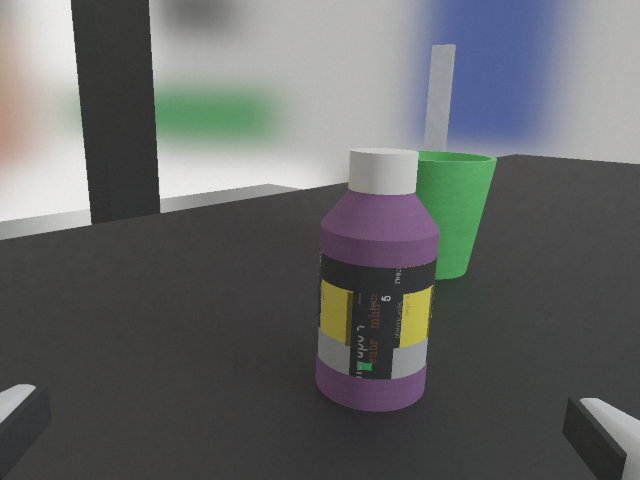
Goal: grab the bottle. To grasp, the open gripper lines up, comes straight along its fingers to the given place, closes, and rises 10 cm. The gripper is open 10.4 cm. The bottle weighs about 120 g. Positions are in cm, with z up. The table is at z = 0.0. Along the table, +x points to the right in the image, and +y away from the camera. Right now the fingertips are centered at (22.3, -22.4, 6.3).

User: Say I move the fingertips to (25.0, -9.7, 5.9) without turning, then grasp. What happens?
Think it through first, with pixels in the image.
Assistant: Open fingertips: (258, 249) and (488, 255)
Their height above the table: 5.9 cm
Way in: clear.
The fingers overlap it by 3.4 cm from their tips.
Width at the pads: 4.9 cm
Once gripped, the pads press on it head-on.
Weight: about 120 g
Center of mass: (375, 289)
The pads can hold that.
Answer: It's held firmly, and lifts cleanly.
